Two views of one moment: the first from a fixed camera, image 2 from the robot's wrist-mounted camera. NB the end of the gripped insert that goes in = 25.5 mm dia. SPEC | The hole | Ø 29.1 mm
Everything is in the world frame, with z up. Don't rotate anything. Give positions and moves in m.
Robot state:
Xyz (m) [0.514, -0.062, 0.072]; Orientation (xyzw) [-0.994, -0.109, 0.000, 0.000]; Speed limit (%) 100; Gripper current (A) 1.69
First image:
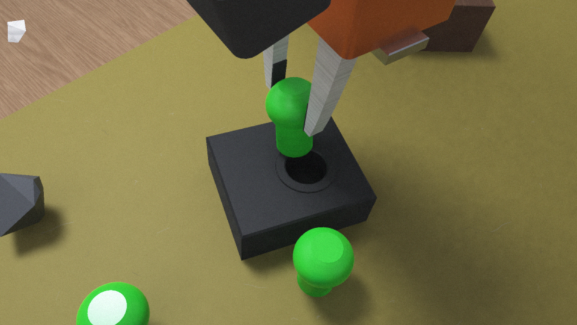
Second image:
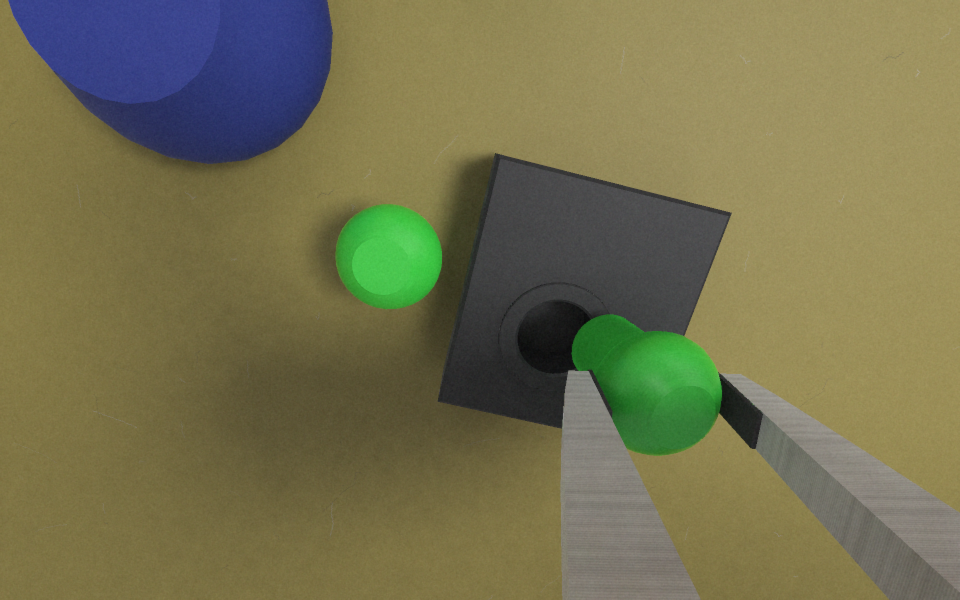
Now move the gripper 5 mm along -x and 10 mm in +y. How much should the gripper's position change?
[-0.005, 0.010, 0.000]

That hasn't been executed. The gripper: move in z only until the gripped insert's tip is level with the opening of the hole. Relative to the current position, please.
[0.000, 0.000, -0.004]
